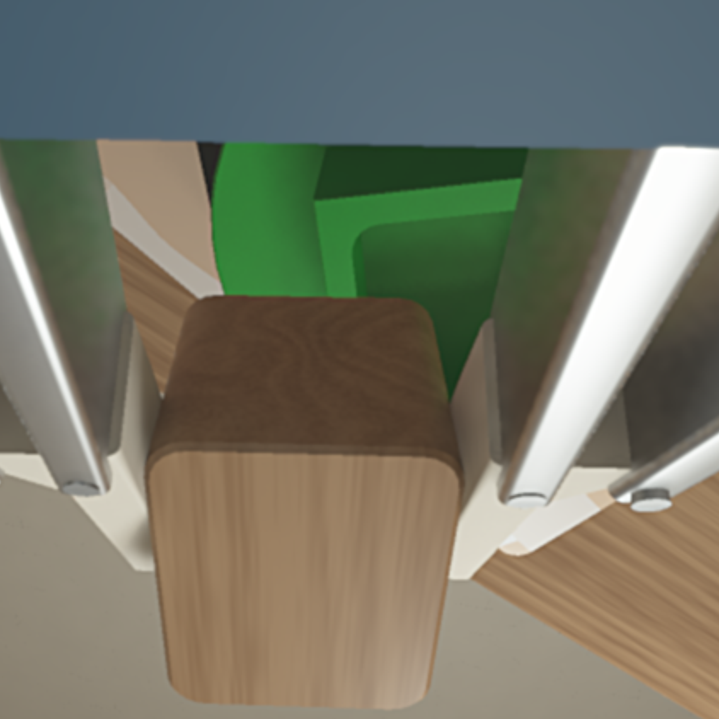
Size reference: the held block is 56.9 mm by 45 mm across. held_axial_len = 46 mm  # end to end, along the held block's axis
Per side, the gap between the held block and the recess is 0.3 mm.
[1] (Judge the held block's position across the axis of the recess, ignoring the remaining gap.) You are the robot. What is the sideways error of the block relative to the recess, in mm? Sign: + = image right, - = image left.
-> -32 mm
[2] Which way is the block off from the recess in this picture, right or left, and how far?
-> Left, 32 mm
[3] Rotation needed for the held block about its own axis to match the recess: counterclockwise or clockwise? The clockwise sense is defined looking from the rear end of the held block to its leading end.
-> Counterclockwise
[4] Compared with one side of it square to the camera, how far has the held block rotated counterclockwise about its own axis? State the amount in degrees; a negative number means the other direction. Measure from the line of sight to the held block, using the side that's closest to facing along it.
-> 0
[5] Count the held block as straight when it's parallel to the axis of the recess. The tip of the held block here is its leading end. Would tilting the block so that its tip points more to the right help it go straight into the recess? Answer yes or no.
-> yes
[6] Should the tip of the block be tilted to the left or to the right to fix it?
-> The tip should be tilted to the right.
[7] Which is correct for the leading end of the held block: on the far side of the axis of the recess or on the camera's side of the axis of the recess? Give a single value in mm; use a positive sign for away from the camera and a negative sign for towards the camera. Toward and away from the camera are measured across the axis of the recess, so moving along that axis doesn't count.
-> -3
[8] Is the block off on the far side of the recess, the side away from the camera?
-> No
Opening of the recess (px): [458, 334]
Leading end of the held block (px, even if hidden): [304, 426]
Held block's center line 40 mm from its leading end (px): [301, 569]
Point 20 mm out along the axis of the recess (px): [462, 379]
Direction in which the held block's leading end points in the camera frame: [0.03, -0.61, 0.79]
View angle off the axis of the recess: 30°
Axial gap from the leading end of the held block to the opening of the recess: 44 mm
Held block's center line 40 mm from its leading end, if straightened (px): [279, 570]
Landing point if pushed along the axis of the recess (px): [324, 317]
